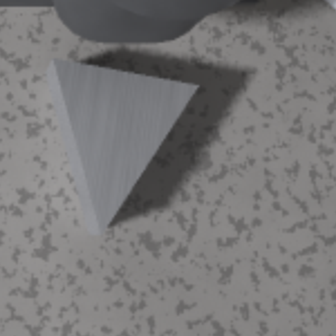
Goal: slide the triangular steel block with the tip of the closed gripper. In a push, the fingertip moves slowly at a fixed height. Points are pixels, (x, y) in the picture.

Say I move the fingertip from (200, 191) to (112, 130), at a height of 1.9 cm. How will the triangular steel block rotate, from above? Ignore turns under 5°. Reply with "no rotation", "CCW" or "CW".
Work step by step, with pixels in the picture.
In the picture, it goes mostly left.
The center of mass is at (110, 129).
The push's line passes through the center of mass.
Pushing left, through the center of mass, slides it with almost no turn.
Answer: no rotation
